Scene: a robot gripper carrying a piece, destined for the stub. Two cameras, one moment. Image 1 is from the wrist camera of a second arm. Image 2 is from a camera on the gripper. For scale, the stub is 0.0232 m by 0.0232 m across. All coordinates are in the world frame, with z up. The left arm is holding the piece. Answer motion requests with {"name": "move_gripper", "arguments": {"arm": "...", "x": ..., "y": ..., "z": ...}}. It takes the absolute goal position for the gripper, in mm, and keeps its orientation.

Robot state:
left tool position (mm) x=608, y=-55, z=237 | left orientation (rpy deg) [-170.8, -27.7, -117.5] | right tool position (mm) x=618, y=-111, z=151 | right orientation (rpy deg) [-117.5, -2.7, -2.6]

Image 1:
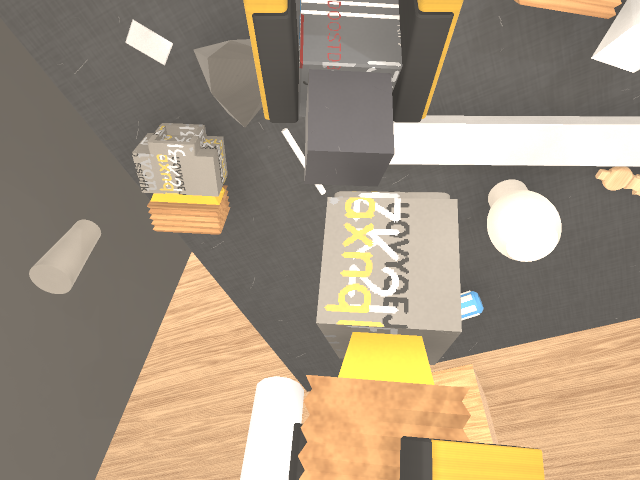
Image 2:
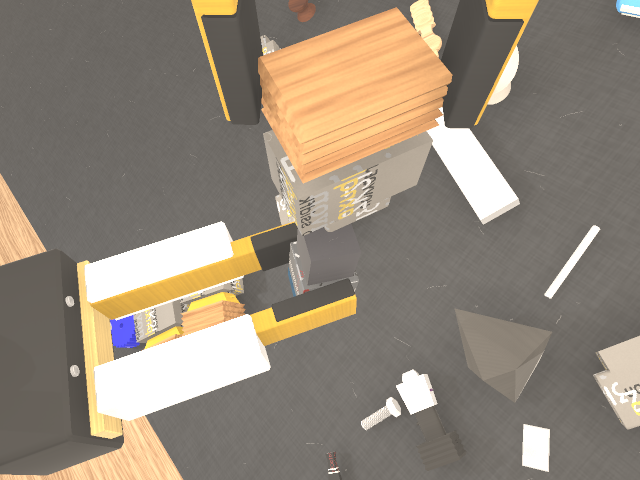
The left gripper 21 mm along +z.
{"name": "move_gripper", "arguments": {"arm": "left", "x": 608, "y": -55, "z": 258}}
